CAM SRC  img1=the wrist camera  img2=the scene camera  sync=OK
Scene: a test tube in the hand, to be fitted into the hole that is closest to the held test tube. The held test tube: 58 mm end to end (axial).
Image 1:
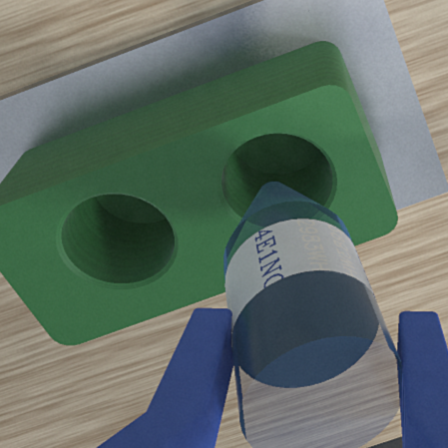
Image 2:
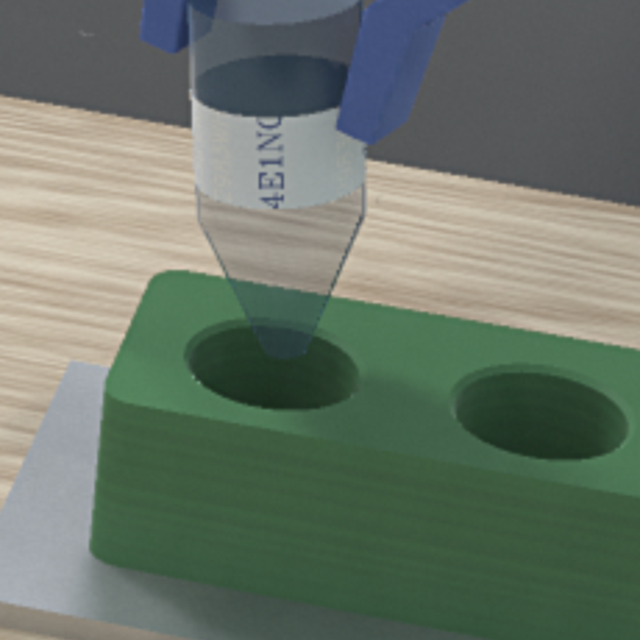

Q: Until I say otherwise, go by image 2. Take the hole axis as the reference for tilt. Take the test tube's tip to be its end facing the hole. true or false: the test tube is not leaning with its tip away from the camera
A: true
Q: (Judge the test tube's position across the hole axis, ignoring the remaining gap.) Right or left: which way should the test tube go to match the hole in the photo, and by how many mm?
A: Left, 1.3 mm
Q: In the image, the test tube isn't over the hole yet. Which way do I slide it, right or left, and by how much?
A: Left, 1.3 mm
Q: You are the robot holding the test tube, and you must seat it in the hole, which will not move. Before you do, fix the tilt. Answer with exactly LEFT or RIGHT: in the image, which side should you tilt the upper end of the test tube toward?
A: RIGHT
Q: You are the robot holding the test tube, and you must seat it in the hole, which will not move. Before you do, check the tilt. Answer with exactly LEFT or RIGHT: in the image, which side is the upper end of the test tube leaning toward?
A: LEFT
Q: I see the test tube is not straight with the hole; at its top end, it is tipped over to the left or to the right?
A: It is tipped to the left.
